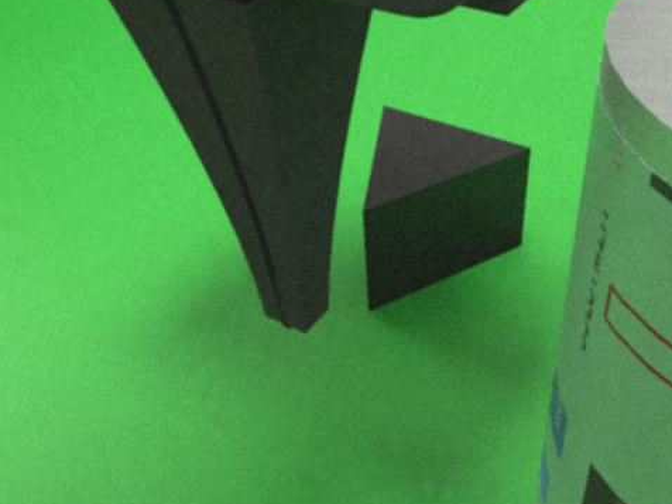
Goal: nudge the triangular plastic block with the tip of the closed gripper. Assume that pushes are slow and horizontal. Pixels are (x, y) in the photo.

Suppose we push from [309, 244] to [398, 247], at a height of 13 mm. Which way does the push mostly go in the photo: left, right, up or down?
right

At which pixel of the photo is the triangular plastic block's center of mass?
[426, 202]

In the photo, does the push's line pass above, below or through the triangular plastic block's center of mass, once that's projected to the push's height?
Below it

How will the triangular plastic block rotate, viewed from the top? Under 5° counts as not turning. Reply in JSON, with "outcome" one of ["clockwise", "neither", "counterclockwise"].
{"outcome": "counterclockwise"}
